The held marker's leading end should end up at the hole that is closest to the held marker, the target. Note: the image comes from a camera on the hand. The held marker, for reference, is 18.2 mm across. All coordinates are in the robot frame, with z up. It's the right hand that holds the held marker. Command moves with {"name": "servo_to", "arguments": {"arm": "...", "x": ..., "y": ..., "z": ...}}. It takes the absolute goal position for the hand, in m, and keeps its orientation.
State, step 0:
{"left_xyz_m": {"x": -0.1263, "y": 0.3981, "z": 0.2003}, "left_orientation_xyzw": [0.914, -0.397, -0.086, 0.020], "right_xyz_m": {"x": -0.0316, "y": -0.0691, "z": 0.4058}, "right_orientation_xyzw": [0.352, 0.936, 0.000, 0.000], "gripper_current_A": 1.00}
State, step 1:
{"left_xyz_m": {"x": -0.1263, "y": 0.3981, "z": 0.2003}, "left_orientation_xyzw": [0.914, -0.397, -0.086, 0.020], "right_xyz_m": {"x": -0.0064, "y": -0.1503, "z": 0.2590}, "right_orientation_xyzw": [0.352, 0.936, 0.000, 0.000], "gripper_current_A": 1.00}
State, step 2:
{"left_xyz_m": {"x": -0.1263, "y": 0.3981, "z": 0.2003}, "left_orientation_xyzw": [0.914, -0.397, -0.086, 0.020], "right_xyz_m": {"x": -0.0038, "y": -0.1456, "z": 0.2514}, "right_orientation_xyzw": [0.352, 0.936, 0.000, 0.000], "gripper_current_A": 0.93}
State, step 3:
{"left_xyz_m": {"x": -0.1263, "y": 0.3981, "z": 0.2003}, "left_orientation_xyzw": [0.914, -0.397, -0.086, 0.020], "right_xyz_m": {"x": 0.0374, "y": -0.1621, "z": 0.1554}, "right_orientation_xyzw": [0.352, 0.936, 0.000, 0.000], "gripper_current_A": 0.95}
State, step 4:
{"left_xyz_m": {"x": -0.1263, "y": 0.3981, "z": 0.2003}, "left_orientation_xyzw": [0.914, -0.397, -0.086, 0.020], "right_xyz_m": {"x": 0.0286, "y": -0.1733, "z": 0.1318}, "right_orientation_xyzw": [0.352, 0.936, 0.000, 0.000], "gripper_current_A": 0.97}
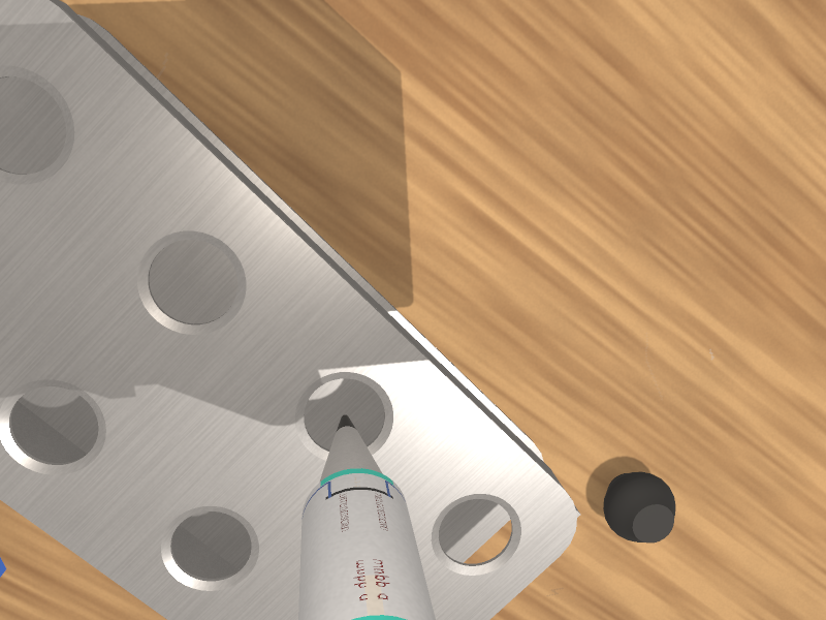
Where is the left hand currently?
{"x": -0.1263, "y": 0.3981, "z": 0.2003}
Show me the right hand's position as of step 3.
{"x": 0.0374, "y": -0.1621, "z": 0.1554}
